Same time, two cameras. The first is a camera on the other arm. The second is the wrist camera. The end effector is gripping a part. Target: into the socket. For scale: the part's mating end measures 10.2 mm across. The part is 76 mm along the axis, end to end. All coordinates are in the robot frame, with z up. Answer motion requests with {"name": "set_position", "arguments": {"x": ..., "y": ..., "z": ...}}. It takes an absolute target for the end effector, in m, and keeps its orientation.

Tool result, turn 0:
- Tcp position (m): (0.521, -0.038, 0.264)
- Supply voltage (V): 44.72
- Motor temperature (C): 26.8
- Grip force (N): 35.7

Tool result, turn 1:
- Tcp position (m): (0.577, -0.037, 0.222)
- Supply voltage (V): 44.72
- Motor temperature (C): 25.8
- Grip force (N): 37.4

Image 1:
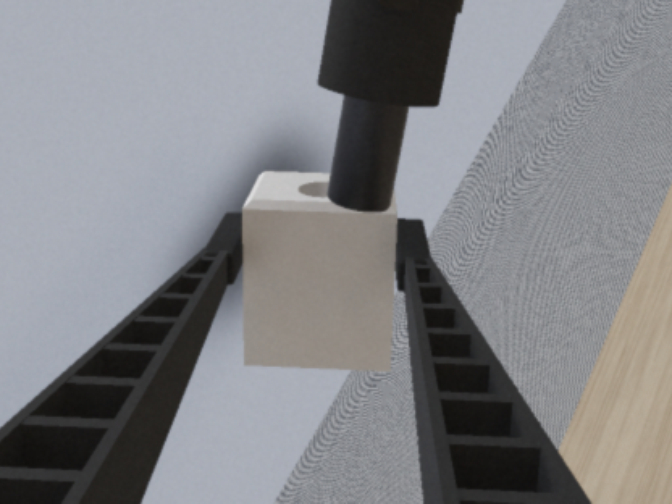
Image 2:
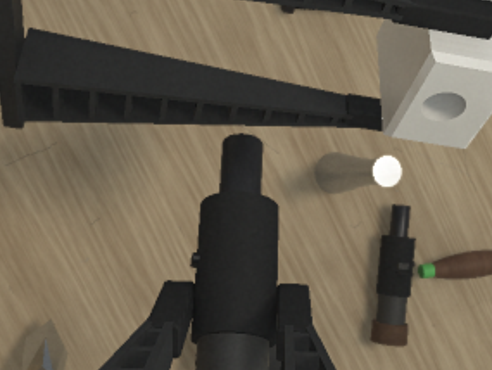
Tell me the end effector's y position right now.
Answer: -0.037 m
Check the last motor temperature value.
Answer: 25.8 C
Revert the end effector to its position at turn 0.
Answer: {"name": "set_position", "arguments": {"x": 0.521, "y": -0.038, "z": 0.264}}
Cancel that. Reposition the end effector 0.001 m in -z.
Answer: {"name": "set_position", "arguments": {"x": 0.577, "y": -0.037, "z": 0.221}}
